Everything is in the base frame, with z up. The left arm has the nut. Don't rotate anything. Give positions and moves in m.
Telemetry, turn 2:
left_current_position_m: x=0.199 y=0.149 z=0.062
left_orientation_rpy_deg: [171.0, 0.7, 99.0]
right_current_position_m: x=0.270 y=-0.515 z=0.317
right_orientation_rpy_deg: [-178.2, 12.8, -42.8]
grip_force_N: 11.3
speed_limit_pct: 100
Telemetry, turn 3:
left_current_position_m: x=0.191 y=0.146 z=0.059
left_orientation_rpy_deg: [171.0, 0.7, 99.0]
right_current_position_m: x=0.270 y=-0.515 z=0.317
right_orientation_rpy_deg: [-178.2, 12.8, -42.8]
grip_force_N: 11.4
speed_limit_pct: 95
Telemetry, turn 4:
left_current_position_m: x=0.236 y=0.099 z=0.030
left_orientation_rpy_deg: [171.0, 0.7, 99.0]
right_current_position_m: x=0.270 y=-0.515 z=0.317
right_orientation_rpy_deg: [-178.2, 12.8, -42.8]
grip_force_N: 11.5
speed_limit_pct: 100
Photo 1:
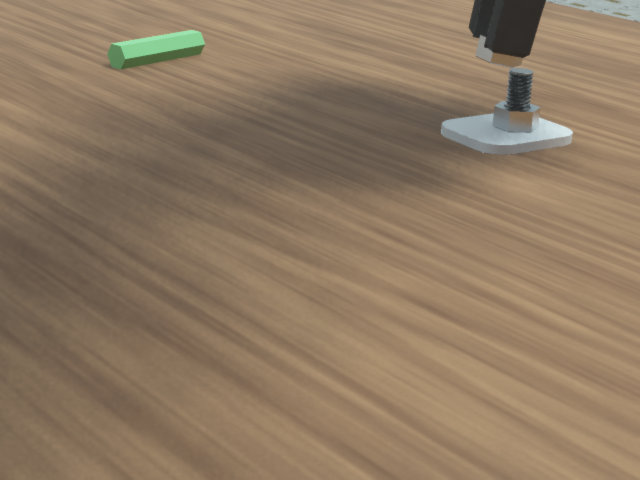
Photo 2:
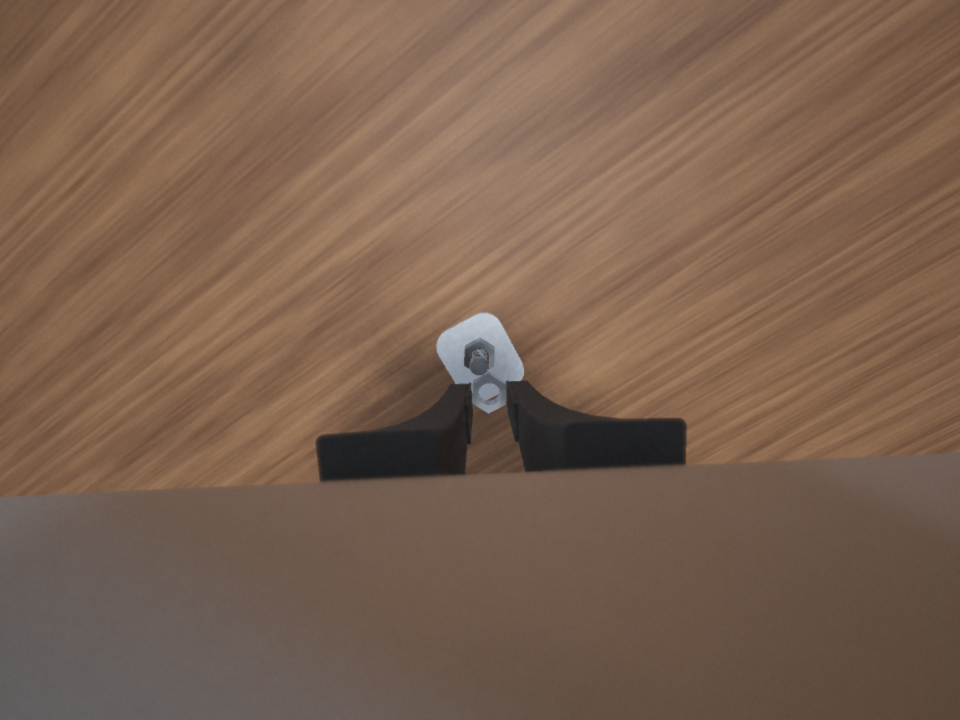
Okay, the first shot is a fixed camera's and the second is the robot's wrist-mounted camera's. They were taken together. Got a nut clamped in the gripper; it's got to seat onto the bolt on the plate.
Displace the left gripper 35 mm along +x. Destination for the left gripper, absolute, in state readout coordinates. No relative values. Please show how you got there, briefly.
Now at x=0.236 y=0.099 z=0.030
Move by x=0.035 y=0.000 z=0.000
x: 0.236 + 0.035 = 0.271
y: 0.099 + 0.000 = 0.099
z: 0.030 + 0.000 = 0.030
So: x=0.271 y=0.099 z=0.030
